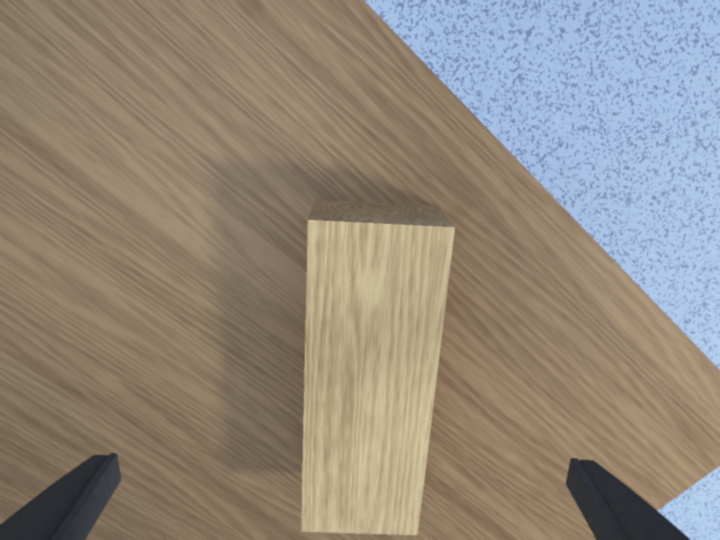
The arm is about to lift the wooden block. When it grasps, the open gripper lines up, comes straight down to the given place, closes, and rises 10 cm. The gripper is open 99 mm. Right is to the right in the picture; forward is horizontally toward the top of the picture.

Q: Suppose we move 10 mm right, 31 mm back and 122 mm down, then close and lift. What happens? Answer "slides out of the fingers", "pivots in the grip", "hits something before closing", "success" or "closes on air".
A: success
